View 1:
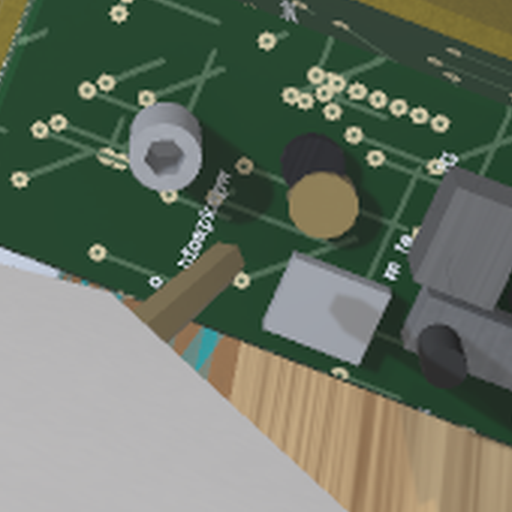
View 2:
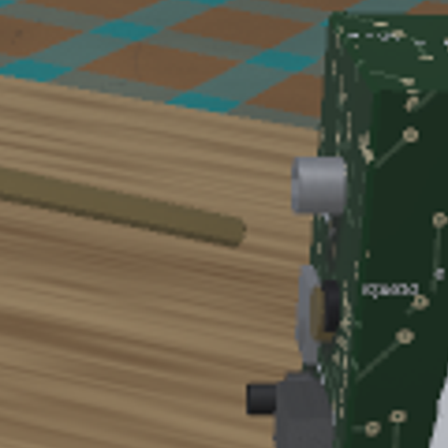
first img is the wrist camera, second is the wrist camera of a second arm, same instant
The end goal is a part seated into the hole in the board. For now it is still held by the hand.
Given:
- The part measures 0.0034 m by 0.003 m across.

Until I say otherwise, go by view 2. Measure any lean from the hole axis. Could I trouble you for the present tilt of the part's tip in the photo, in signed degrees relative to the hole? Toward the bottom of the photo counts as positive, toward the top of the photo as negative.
+11°
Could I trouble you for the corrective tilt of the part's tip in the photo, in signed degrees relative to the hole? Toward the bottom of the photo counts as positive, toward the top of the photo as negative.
-11°
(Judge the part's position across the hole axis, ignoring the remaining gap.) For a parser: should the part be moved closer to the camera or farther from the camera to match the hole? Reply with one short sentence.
It should be moved closer to the camera.
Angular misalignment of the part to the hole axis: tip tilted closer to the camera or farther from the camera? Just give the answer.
Farther
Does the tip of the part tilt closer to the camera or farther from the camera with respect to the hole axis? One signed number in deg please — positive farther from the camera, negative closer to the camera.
18
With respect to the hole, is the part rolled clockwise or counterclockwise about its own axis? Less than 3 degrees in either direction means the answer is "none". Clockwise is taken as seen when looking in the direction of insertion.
Clockwise
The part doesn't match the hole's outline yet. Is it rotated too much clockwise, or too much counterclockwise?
It's rotated too much clockwise.
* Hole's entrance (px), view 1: (164, 157)
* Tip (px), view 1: (225, 261)
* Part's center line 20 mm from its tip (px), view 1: (182, 298)
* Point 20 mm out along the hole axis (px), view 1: (161, 260)
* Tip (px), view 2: (240, 233)
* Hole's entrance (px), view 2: (295, 185)
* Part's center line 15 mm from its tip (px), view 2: (117, 208)
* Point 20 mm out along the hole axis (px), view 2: (112, 183)
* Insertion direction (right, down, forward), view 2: [0.98, 0.04, 0.22]
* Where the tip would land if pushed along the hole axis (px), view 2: (284, 233)
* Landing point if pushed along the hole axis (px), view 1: (224, 235)
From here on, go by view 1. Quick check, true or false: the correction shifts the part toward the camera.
True
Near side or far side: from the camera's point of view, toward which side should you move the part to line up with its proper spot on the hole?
Near side
